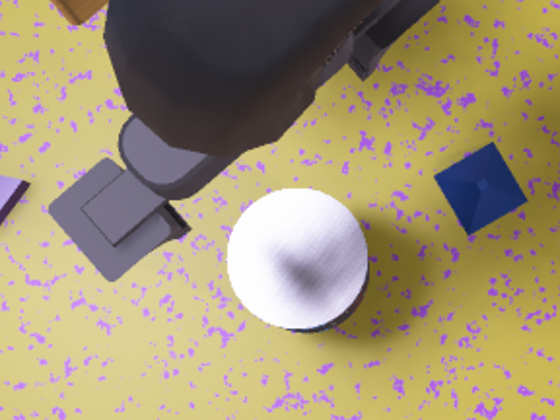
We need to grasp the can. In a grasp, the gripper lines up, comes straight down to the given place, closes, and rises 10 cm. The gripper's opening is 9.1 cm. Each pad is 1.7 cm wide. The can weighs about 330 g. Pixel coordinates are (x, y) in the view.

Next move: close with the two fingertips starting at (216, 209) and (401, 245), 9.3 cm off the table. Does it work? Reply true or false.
true
